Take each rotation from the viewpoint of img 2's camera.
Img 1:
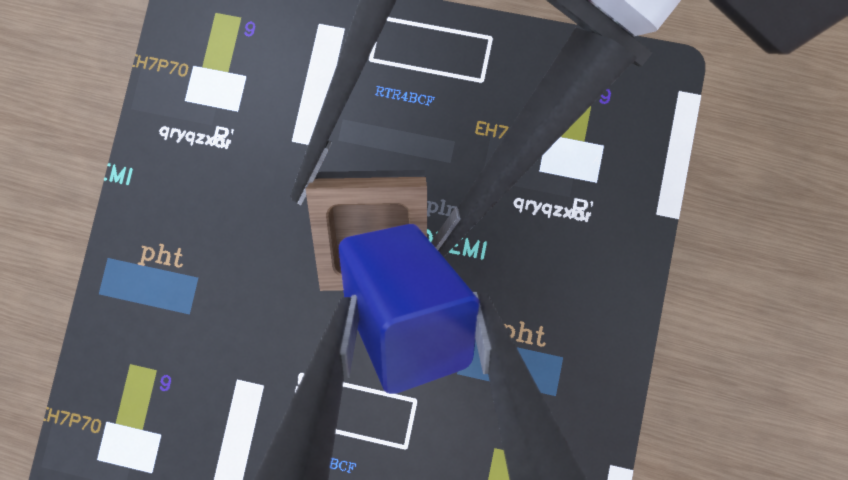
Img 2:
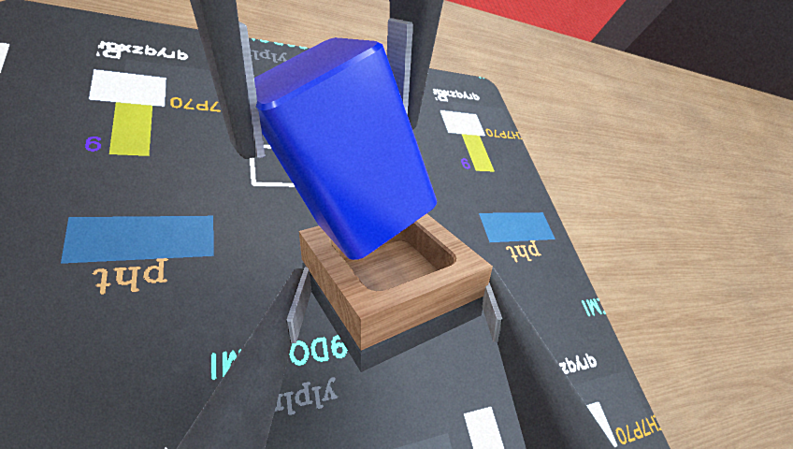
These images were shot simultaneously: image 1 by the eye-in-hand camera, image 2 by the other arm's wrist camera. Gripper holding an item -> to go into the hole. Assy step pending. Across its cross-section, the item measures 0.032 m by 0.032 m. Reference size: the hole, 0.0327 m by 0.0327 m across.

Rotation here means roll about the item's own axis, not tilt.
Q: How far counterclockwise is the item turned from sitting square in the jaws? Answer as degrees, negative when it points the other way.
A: -1
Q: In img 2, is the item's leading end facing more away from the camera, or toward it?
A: Away
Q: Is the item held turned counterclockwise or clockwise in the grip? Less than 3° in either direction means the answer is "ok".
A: ok
